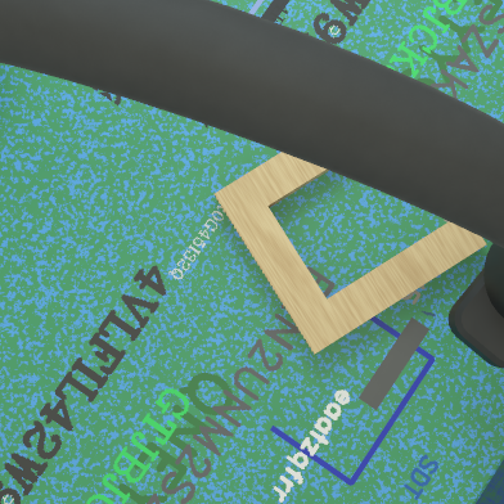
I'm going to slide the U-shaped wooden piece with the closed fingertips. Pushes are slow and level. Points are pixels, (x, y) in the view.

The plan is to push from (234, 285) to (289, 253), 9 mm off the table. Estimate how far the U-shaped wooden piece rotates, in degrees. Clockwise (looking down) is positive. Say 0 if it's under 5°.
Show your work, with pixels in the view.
In the view, it goes mostly right.
The center of mass is at (334, 229).
The push's line passes through the center of mass.
Pushing right, through the center of mass, slides it with almost no turn.
Answer: 0
